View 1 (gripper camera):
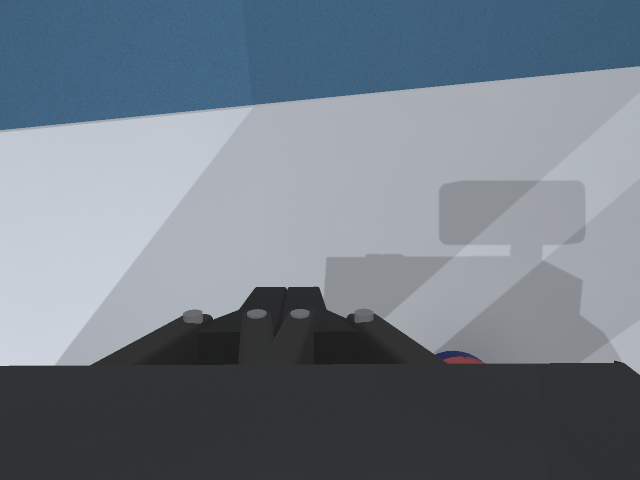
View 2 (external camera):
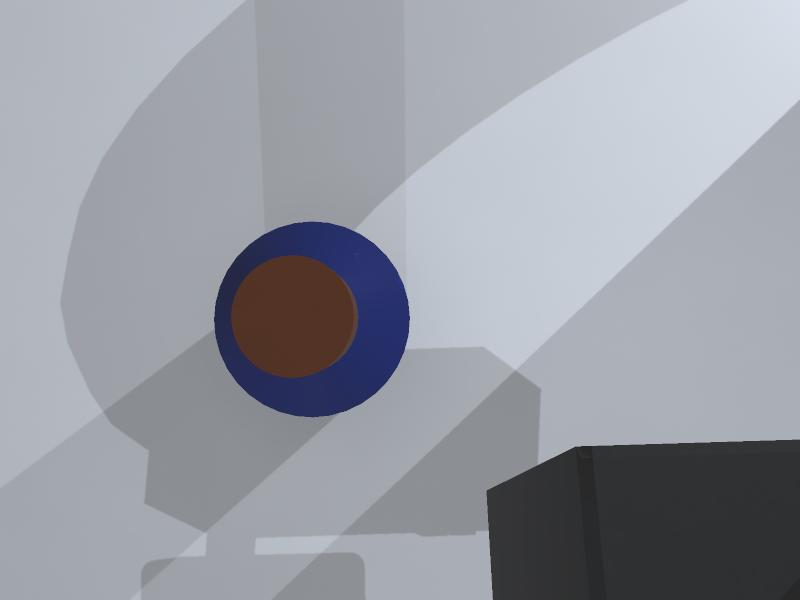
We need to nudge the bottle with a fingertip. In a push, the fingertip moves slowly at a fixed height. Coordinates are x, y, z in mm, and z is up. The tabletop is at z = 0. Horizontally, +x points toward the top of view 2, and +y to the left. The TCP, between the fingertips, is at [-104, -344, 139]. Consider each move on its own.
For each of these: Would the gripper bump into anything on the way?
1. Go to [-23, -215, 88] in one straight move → Yes.
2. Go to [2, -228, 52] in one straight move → Yes.
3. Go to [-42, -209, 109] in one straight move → Yes.
